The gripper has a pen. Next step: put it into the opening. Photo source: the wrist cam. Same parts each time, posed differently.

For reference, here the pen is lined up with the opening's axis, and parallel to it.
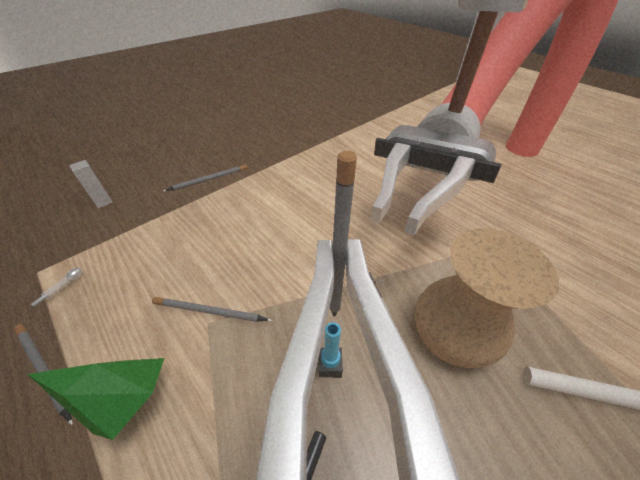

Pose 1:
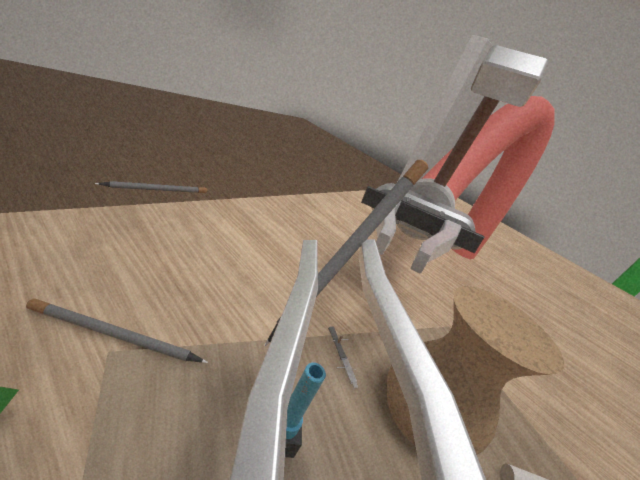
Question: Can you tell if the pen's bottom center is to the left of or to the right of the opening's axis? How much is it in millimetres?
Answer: left, 30 mm
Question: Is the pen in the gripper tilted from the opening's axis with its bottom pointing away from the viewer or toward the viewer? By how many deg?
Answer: toward, 28°
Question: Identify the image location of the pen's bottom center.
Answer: (264, 345)
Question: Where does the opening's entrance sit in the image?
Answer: (315, 371)
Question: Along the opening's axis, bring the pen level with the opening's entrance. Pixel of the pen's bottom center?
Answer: (263, 347)

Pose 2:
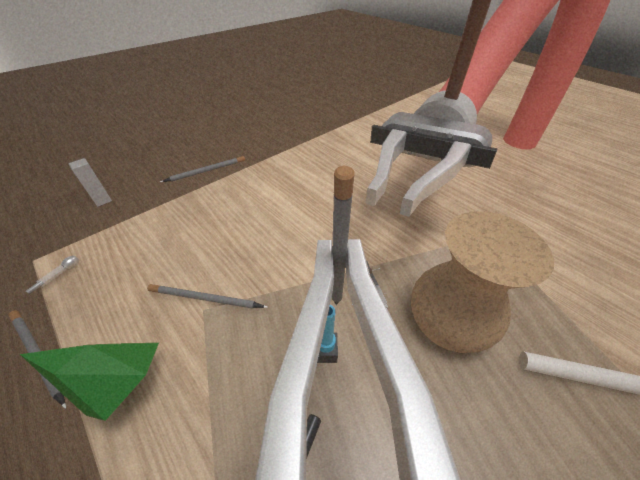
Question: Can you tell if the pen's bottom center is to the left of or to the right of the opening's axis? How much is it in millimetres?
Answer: right, 6 mm
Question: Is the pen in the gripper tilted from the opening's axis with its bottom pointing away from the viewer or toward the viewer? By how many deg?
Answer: away, 9°
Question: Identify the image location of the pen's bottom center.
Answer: (336, 305)
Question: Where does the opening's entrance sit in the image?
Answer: (327, 310)
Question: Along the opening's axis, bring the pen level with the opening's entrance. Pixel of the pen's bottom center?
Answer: (335, 310)

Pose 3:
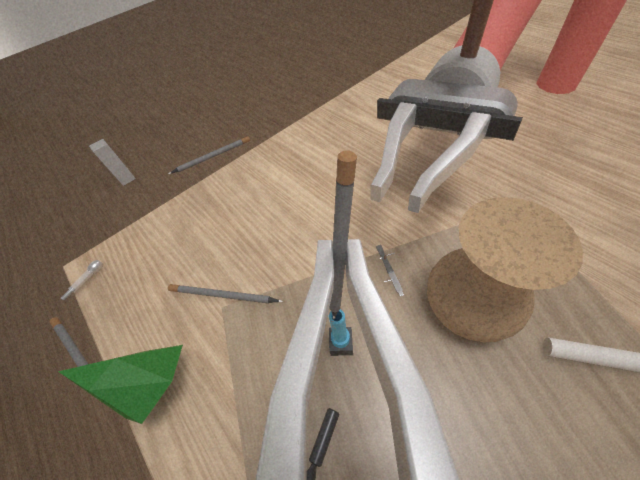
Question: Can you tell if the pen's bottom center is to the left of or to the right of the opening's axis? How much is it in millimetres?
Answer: left, 2 mm
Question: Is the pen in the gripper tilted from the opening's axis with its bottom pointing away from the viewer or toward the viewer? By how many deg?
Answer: toward, 7°
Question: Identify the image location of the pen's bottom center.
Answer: (333, 317)
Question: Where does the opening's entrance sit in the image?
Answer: (336, 315)
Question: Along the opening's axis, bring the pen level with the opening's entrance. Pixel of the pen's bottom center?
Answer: (334, 321)

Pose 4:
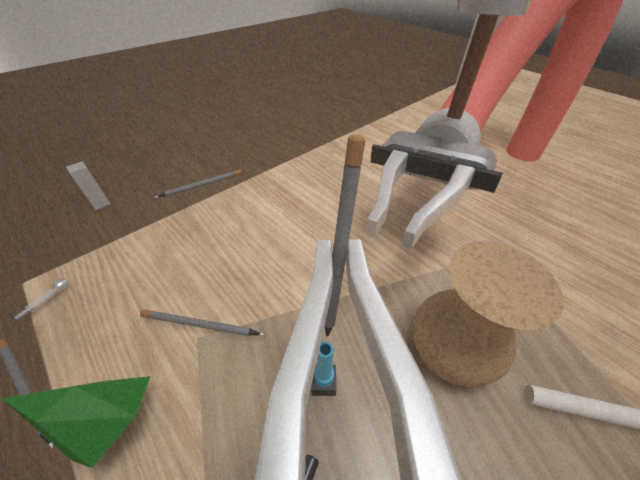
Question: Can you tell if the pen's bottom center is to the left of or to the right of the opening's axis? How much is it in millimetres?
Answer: right, 1 mm
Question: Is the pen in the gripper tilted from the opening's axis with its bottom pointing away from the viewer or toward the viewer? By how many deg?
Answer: toward, 15°
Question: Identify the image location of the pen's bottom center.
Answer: (326, 338)
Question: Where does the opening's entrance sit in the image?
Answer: (325, 349)
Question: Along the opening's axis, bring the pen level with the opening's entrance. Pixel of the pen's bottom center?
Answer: (326, 351)

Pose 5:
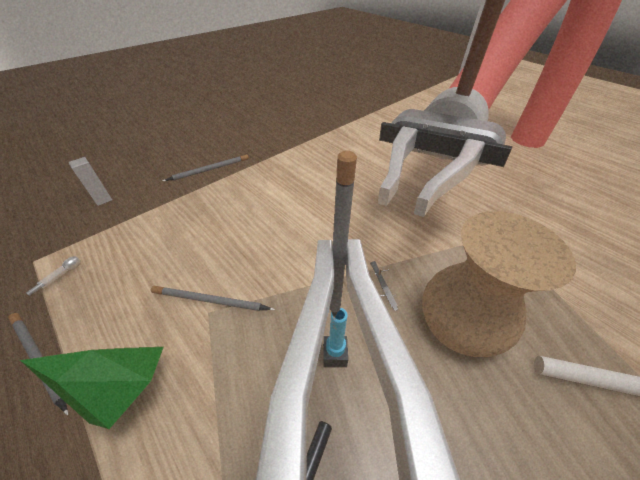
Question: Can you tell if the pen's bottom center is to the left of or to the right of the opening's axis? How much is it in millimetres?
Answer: left, 3 mm
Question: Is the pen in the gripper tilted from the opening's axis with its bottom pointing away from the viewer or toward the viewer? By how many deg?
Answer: 0°
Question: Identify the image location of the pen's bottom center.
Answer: (333, 317)
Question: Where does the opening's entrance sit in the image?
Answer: (339, 314)
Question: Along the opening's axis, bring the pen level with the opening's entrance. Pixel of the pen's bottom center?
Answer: (333, 318)
